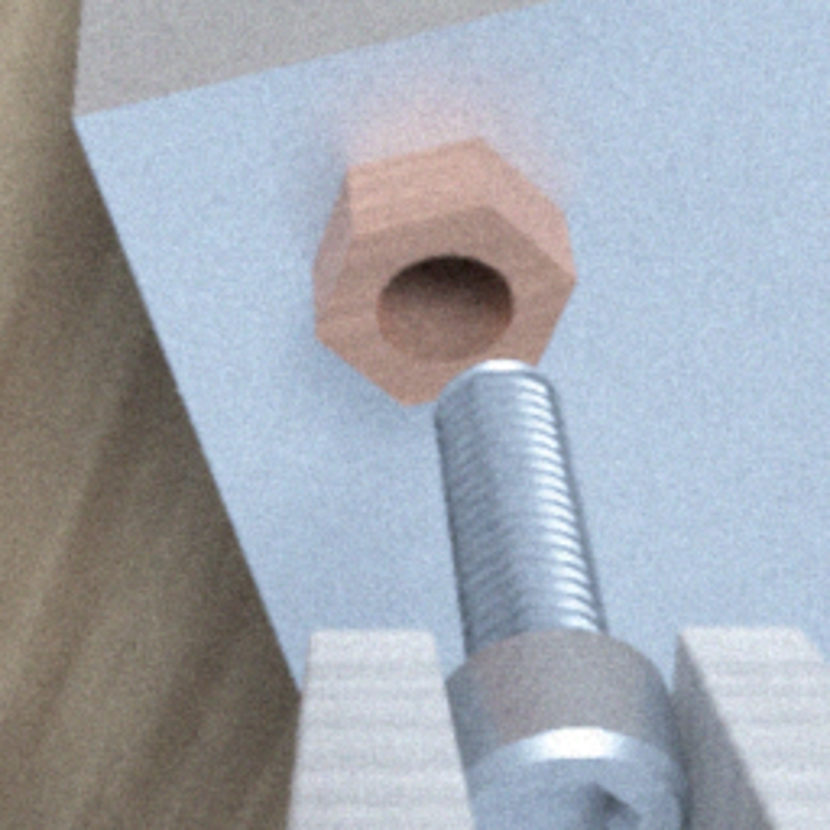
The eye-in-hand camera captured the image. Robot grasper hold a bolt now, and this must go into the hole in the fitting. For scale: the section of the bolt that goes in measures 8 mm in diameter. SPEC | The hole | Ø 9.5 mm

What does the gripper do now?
Tilt the bolt's tail end 4 degrees away from the camera, pivoting on its tip. Shift the bolt 2.5 mm left and 4.6 mm away from the camera. Then slide it straight in.
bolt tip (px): (496, 409)
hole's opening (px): (444, 310)
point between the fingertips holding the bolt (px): (549, 730)
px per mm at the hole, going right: 14.8
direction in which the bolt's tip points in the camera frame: [-0.01, -0.65, 0.76]
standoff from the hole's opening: 15.7 mm
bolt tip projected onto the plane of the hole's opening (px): (474, 251)
